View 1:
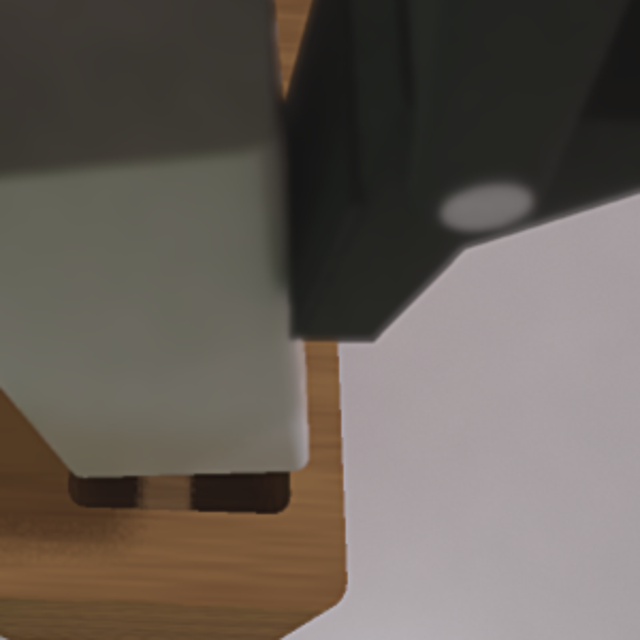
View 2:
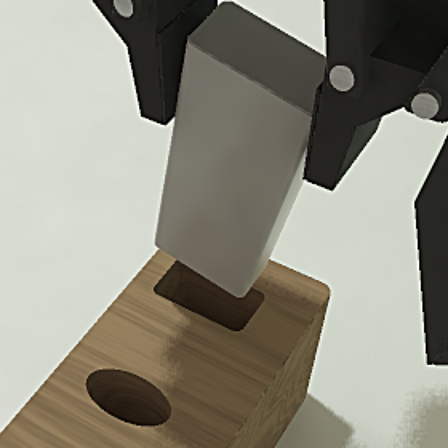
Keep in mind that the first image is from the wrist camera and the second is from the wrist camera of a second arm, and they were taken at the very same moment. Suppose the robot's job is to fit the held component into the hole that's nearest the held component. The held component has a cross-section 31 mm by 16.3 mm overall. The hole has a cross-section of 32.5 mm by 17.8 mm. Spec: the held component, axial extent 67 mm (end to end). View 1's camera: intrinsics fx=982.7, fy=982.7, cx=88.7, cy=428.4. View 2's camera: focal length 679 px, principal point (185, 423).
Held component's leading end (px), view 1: (186, 415)
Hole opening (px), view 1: (179, 452)
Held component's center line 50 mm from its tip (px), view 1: (101, 210)
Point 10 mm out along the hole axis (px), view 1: (184, 431)
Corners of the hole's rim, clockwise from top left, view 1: (73, 392), (288, 399), (291, 514), (67, 506)
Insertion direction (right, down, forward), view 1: [0.02, 0.31, 0.95]
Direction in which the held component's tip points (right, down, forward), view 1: [0.23, 0.34, 0.91]
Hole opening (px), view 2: (208, 293)
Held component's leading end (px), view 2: (210, 253)
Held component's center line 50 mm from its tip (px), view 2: (250, 122)
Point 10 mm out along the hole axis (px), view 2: (208, 271)
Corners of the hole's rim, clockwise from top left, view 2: (180, 255), (268, 294), (239, 334), (150, 291)
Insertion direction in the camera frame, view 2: [0.03, 0.49, 0.87]
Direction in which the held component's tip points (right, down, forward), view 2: [-0.14, 0.36, 0.92]
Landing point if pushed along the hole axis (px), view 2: (210, 293)
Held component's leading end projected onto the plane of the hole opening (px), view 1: (177, 453)
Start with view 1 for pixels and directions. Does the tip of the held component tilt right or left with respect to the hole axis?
Right
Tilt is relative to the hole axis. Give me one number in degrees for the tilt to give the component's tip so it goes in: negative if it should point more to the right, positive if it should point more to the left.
+13°
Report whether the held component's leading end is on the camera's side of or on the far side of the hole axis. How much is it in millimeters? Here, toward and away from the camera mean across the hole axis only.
Camera's side, 0.3 mm
